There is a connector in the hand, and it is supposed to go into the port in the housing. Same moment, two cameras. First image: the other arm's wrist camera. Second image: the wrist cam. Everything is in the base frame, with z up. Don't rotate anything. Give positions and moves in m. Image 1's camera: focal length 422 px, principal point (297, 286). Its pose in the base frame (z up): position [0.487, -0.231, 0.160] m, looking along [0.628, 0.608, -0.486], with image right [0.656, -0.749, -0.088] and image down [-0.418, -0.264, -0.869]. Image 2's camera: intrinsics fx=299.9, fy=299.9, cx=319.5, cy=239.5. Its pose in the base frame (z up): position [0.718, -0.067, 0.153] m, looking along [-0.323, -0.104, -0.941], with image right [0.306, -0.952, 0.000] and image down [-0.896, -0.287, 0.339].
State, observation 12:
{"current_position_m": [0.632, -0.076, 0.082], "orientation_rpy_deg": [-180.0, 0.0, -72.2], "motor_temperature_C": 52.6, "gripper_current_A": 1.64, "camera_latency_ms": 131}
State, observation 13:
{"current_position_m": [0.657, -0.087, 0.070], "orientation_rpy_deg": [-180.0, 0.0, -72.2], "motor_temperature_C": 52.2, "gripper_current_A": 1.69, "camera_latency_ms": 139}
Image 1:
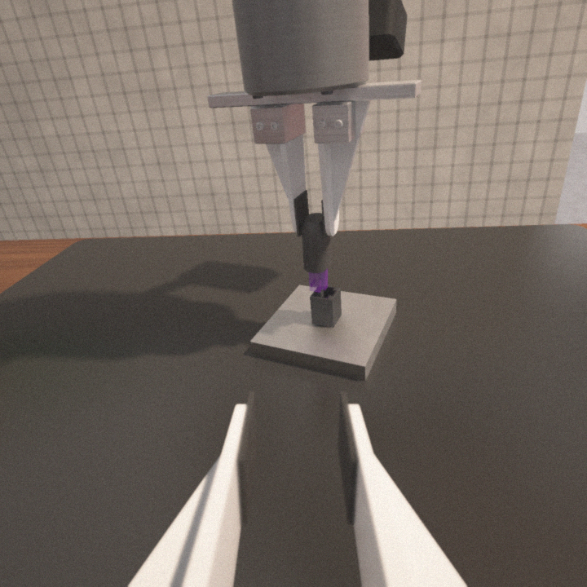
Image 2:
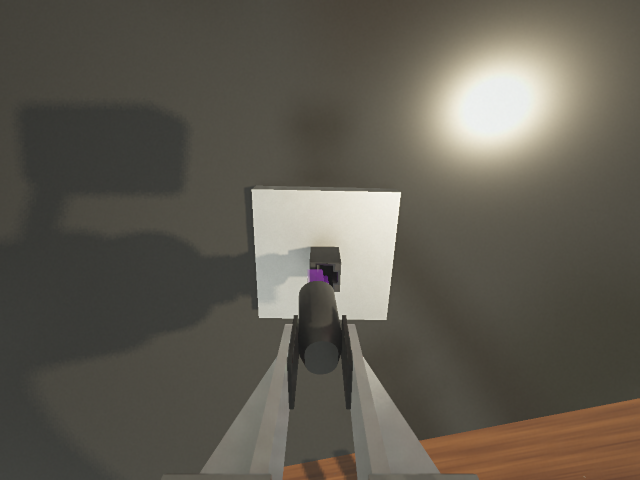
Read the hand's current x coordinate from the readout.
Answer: 0.657
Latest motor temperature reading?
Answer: 52.2 C
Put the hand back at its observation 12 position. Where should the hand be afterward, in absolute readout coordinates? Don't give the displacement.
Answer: [0.632, -0.076, 0.082]
